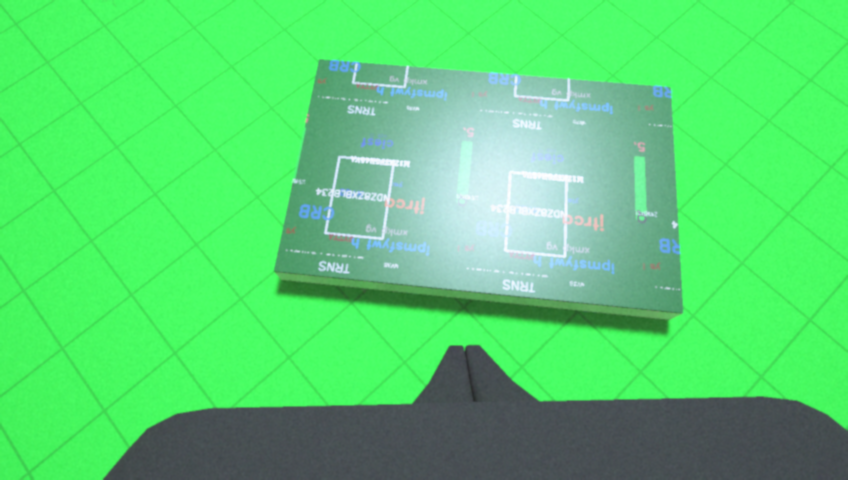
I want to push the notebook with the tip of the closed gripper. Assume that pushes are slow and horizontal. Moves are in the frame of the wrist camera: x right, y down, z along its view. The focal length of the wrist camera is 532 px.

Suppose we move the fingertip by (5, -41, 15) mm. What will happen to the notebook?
It slides along with almost no turn.
